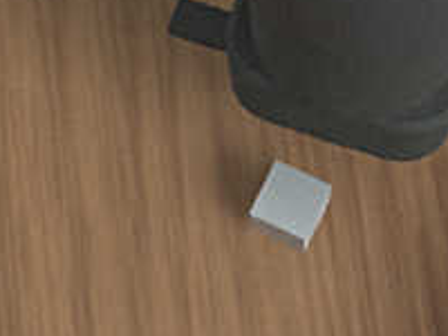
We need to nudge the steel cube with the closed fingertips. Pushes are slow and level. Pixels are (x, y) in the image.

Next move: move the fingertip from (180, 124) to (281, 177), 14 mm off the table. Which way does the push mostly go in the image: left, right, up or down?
right

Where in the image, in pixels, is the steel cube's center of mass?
(290, 207)

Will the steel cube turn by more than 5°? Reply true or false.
true
